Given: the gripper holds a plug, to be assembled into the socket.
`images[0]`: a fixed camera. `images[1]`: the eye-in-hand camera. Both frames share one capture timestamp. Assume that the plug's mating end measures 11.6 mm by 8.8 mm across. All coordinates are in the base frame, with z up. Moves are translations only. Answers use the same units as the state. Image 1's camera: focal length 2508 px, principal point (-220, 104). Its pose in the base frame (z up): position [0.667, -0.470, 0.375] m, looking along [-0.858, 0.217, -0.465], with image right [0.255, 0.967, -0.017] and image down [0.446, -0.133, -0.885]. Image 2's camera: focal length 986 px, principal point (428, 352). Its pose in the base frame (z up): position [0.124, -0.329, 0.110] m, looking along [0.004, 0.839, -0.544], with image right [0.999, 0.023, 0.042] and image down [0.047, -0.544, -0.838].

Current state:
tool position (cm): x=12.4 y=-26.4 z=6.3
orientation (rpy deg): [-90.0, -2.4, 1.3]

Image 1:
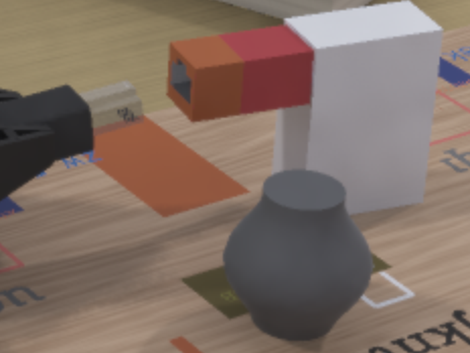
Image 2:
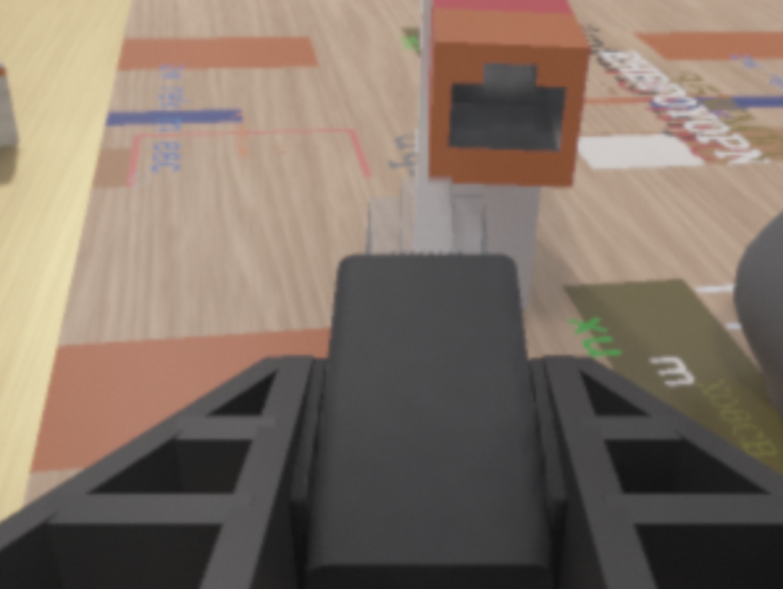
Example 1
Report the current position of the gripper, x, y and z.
x=12.4 y=-26.4 z=6.3
